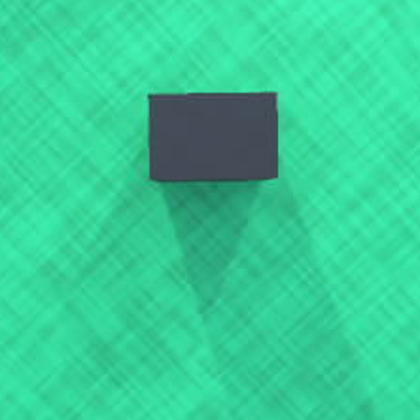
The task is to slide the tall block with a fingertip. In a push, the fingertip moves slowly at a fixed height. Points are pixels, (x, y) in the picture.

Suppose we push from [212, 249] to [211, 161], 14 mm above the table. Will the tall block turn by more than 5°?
No.
